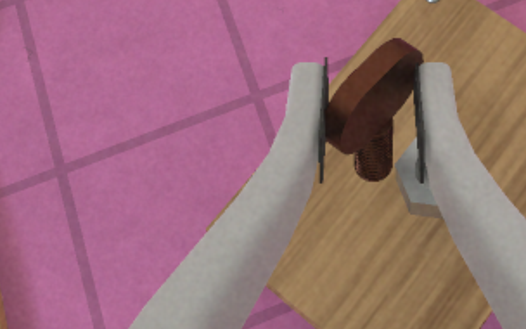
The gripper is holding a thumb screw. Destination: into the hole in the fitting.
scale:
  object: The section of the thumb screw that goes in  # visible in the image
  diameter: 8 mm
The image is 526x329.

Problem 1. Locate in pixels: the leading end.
[373, 165]
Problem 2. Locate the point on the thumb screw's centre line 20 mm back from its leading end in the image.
[373, 111]
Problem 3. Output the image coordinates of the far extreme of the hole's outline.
[435, 149]
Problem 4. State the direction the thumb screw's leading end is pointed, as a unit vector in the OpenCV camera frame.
[0.00, 0.67, 0.74]
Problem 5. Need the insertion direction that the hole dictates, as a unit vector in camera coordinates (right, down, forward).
[0.03, 0.48, 0.88]
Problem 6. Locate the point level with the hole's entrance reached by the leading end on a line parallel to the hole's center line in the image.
[374, 177]
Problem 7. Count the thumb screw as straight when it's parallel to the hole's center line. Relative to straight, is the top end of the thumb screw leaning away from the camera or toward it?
It leans 14 degrees away from the camera.
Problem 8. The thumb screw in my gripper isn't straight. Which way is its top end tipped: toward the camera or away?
Away from the camera.
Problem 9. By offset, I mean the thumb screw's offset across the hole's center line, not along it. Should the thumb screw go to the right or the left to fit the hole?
It should go to the right.
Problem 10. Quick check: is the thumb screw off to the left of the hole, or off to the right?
It's off to the left.
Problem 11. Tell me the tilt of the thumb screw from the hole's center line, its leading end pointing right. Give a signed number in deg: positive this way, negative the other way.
-1
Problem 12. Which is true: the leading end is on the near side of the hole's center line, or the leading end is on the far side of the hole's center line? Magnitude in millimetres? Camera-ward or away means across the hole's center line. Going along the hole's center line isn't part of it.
2.0 mm to the near side
